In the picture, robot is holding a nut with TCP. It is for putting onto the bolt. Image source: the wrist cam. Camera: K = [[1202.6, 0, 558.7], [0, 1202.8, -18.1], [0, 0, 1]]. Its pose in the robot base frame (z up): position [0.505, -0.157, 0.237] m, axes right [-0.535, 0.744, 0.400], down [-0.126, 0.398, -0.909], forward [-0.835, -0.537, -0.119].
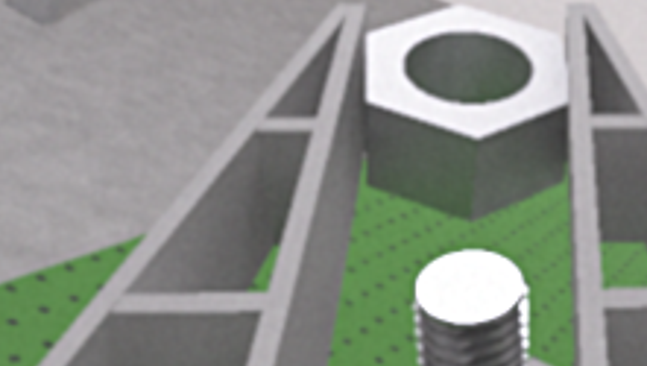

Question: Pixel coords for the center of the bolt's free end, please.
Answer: [469, 285]
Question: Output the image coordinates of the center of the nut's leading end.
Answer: [462, 149]
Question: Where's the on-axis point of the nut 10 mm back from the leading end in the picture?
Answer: [466, 88]
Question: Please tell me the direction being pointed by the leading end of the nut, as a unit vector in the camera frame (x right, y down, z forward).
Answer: [-0.10, 0.86, 0.50]
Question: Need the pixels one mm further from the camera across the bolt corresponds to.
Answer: 4.6
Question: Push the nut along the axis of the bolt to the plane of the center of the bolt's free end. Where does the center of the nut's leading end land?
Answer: [469, 284]
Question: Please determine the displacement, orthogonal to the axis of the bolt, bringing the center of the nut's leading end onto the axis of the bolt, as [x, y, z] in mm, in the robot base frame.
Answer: [0.1, 0.1, -0.1]
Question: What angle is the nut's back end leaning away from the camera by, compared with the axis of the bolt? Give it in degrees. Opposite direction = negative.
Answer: -5
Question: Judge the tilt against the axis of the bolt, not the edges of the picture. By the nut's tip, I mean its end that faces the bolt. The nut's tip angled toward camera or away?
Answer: away
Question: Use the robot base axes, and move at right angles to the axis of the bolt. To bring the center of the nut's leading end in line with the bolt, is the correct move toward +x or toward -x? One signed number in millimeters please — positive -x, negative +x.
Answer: 0
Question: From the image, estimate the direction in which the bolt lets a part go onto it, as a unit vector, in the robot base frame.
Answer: [-0.48, 0.13, -0.87]
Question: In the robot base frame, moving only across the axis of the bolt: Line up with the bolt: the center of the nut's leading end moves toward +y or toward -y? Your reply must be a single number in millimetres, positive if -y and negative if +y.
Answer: 0
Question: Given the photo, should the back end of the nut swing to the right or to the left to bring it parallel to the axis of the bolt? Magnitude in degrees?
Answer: Left, 5 degrees
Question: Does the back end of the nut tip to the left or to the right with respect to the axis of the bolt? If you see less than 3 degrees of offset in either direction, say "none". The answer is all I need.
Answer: Right
